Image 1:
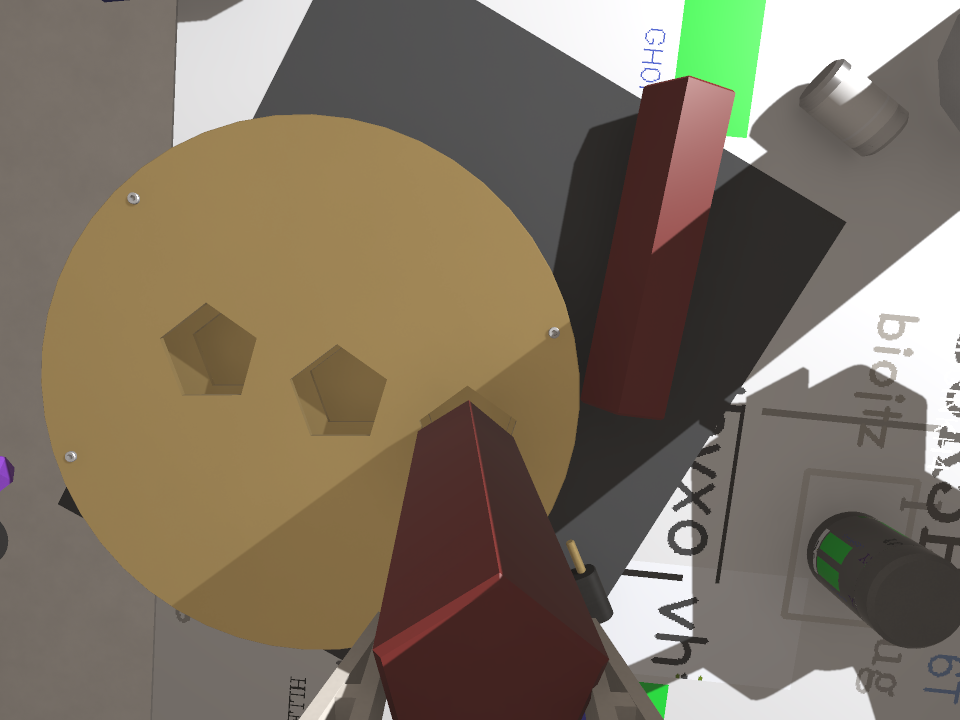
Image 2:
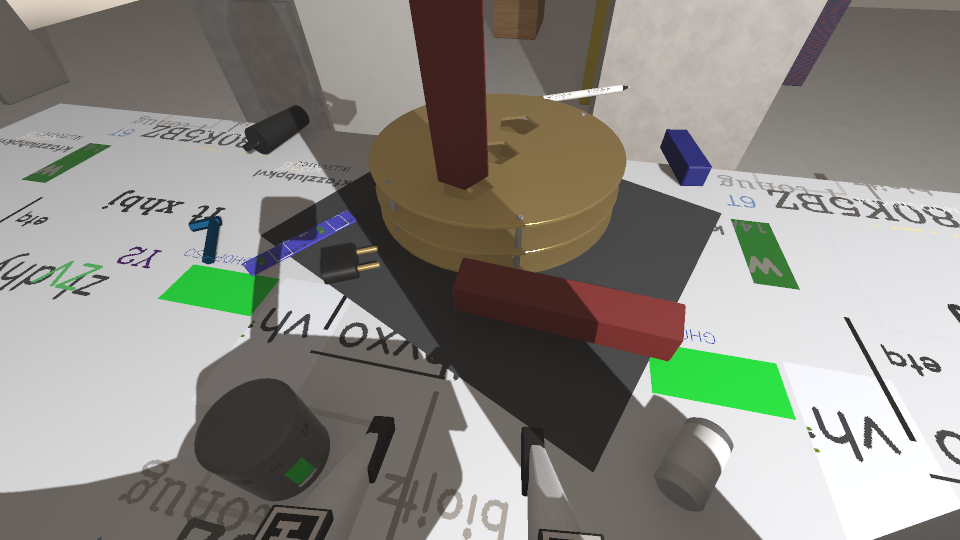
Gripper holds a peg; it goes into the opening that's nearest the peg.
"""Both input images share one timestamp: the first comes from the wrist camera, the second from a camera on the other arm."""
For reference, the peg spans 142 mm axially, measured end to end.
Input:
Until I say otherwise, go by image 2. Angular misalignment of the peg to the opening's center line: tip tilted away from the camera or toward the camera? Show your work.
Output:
Tip at (462, 174)
50 mm back along its center line: (456, 111)
If it were straight, that would be at (458, 108)
The difference has a component of 2.4 px toward the camera
At about 0.67 px/mm, that's 2.4 / 0.67 = 3.6 mm
Its back end leans asin(3.6 / 50) = 4° that way, so its tip points away from the camera
Answer: Away

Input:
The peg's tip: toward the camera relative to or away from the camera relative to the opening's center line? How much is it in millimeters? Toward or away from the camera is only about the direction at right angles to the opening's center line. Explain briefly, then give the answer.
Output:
Image 2: tip at (462, 174), opening at (466, 185)
Image 1: tip at (464, 448), opening at (467, 436)
Let g be the gap along the axis, d the offset away from image 2's camera, and s the offset to the right in image 2
s ≈ -2.5 mm
In image 2 it looks 8.3 mm out along the axis: 0.83 g + 0.56 d = 8.3
In image 1 it looks -0.4 mm across the axis (right is positive): -0.93 d - 0.36 s = -0.4
Solving: g = 9.1 mm, d = 1.4 mm
Answer: Away, 1.4 mm

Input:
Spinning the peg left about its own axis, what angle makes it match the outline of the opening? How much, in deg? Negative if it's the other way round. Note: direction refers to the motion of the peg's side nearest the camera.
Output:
-5
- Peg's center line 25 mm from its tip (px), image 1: (466, 467)
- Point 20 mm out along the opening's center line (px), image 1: (465, 448)
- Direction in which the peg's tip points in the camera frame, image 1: [-0.05, -0.12, 0.99]
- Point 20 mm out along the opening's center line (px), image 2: (465, 162)
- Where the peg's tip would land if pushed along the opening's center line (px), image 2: (463, 185)
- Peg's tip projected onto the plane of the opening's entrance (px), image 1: (465, 442)
